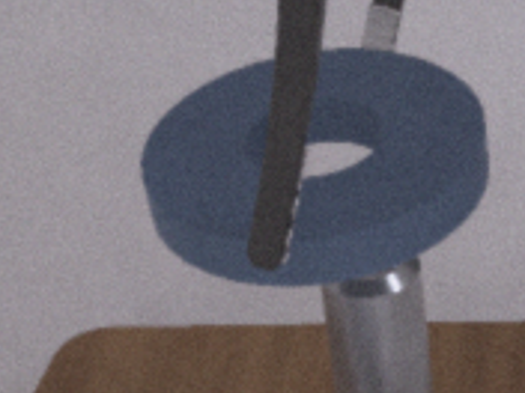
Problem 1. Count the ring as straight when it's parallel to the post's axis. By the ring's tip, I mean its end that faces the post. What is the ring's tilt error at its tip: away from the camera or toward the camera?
The tip is off by 6° away from the camera.
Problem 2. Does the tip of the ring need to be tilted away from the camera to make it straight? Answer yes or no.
no
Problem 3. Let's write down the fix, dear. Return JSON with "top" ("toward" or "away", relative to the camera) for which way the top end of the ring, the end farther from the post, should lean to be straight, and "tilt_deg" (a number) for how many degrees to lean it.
{"top": "away", "tilt_deg": 6}
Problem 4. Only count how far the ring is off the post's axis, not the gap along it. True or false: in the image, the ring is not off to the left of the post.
False
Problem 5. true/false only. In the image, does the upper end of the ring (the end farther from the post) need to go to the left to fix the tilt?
false
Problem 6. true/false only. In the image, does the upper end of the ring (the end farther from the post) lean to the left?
true
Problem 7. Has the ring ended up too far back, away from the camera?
No
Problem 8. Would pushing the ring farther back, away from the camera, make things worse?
No
